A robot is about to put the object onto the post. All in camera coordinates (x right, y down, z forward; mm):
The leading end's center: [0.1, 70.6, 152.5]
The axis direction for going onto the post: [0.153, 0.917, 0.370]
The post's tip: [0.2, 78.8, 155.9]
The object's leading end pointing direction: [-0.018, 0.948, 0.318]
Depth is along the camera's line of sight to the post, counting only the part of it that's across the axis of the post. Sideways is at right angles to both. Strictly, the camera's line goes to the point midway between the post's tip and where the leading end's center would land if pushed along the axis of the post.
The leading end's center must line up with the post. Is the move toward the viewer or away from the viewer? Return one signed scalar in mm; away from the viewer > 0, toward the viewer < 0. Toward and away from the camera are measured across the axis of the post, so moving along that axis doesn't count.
+0.3

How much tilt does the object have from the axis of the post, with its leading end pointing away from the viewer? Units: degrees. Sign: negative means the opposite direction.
-2

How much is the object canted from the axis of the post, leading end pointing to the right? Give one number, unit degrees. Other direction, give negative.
-10

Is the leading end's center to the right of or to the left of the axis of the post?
Right
